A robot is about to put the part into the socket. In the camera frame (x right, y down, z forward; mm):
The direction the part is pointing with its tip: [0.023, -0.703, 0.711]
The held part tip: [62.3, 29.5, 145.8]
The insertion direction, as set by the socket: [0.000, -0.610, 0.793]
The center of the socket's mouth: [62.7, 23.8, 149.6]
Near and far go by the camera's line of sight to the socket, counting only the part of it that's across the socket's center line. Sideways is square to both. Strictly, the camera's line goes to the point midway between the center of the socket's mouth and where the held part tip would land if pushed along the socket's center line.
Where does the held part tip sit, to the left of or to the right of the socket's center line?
Left
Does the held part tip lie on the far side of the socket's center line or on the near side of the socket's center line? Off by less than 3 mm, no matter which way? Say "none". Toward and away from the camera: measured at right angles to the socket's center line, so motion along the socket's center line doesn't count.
none
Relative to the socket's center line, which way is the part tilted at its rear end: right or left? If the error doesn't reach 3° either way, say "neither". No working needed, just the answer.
Left
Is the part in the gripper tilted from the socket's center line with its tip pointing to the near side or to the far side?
Near side
